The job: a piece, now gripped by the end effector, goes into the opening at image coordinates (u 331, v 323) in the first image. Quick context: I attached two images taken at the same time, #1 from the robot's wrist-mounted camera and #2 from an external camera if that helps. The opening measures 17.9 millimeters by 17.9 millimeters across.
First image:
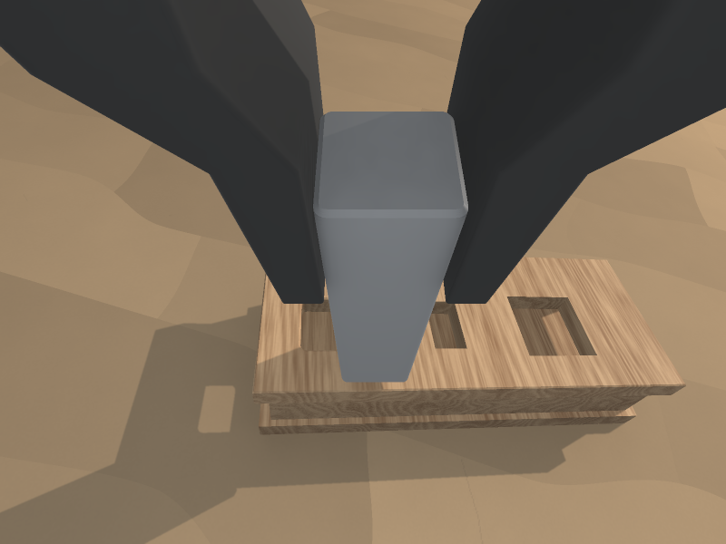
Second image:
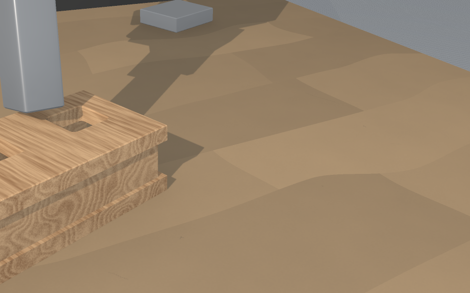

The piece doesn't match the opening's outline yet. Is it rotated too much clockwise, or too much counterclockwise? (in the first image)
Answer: It's rotated too much clockwise.

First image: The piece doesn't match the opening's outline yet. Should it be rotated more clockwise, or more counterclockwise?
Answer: It should be rotated more counterclockwise.

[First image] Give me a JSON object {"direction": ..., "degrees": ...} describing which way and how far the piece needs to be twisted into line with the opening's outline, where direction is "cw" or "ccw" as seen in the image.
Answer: {"direction": "ccw", "degrees": 3.6}

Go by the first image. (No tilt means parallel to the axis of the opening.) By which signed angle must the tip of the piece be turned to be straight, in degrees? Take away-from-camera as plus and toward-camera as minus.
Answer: -12.1°

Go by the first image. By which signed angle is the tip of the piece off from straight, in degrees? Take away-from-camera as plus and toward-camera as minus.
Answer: +12.1°

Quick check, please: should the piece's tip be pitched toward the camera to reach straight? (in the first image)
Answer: Yes

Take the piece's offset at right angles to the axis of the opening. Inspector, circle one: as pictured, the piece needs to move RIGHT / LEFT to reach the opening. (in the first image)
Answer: Left

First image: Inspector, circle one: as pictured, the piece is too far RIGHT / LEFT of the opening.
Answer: Right

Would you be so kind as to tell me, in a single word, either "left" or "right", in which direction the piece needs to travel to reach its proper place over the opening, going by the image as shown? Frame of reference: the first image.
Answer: left

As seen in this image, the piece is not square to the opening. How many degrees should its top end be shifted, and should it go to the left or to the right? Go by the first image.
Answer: 5.3 degrees, to the right

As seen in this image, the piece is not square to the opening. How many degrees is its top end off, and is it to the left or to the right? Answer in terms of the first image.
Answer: 5.3 degrees, to the left

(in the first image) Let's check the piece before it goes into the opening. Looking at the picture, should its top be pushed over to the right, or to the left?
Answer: Right

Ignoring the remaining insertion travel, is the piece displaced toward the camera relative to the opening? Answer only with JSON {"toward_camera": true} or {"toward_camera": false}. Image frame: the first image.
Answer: {"toward_camera": true}

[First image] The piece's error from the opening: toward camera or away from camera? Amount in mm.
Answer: Toward camera, 9.1 mm.
